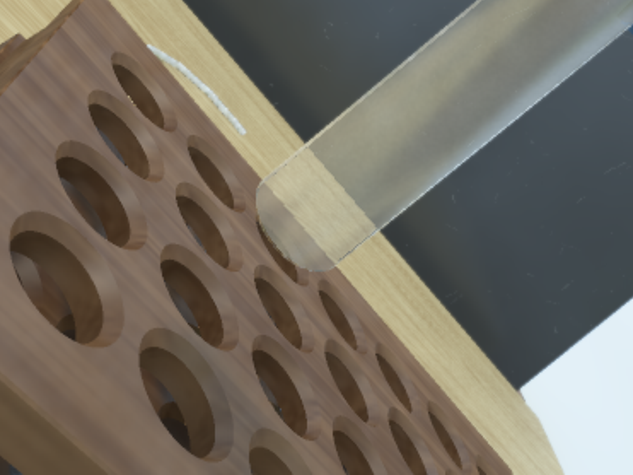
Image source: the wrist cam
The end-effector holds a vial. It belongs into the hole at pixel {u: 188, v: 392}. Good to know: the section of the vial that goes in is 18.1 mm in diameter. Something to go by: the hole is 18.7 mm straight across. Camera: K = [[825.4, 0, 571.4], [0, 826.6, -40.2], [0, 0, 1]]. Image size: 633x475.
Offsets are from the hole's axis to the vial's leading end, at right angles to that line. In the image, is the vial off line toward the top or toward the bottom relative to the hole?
Toward the top

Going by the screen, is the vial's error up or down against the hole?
The error is up on the screen.

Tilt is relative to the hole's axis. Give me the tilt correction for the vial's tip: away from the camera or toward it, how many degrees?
Toward the camera, 17°

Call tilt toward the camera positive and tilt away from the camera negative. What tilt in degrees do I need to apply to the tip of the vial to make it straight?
+17°

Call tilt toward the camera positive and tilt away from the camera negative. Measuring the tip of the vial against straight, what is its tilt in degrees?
-17°
